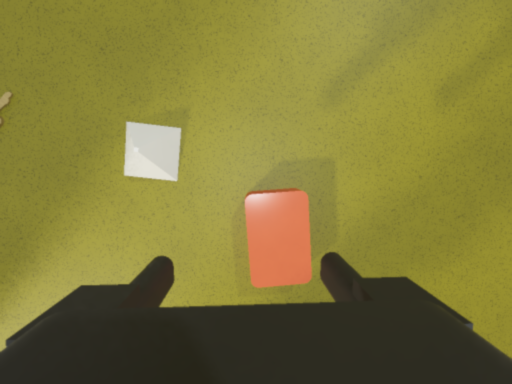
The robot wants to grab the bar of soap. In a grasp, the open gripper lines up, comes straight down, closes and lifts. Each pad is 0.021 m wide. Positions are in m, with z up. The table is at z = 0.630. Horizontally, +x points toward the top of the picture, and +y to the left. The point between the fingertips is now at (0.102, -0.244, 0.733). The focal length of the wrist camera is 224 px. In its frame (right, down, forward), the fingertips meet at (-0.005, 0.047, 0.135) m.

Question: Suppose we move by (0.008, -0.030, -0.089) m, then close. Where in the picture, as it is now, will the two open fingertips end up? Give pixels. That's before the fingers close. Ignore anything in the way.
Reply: (233, 221) and (321, 220)

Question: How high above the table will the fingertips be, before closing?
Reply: 0.015 m

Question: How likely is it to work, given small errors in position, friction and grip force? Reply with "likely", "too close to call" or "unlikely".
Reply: likely
